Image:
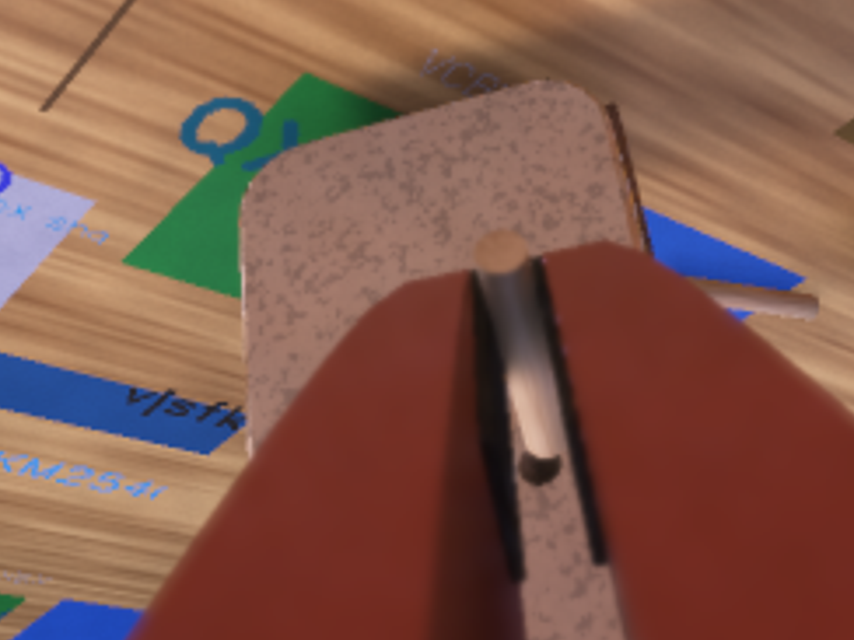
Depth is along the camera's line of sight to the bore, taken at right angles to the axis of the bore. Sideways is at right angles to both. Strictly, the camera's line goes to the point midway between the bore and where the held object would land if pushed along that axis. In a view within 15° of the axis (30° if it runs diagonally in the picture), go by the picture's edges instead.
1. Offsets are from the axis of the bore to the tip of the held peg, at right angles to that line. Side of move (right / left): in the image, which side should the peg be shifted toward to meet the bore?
Left
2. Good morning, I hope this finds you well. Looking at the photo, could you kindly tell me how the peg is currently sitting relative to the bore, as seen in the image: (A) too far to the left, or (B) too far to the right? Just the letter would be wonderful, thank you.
B
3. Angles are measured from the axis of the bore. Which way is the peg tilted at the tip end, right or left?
Left
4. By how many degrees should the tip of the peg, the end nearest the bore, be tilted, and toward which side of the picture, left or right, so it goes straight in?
6° to the right
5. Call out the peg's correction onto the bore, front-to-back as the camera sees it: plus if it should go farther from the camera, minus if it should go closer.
+1 mm
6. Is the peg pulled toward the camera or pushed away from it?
pulled
